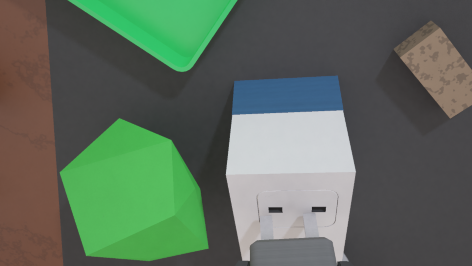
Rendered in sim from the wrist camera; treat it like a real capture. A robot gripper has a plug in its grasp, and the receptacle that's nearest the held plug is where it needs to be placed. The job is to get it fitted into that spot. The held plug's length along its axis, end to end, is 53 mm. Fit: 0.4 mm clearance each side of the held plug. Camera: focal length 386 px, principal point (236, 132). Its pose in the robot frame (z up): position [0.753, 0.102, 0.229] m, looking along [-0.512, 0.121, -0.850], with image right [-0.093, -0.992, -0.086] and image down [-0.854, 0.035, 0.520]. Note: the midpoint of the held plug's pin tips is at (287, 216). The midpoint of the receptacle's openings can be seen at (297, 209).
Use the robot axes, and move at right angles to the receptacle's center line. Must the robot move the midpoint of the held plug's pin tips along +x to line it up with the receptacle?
Yes
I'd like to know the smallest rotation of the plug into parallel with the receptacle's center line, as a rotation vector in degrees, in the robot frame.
[-3, 0, -1]
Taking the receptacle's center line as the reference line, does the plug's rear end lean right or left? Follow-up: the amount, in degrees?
3 degrees right
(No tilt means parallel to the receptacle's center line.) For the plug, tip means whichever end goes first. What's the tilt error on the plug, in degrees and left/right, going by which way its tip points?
3° left
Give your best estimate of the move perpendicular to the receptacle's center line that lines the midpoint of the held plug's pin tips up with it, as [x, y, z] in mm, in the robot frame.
[2.7, -5.0, 0.6]
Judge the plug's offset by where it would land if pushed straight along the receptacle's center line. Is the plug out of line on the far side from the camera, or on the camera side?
On the far side from the camera, 2.7 mm.
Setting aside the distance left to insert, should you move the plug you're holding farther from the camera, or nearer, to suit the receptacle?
Nearer
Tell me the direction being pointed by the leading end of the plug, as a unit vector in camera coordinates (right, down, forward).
[0.01, -0.68, 0.73]
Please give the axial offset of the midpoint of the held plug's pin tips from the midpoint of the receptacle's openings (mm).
1.9
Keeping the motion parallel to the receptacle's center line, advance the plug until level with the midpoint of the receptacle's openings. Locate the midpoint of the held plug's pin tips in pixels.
(287, 212)
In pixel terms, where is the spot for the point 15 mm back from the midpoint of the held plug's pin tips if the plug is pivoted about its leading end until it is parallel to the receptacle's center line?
(288, 241)
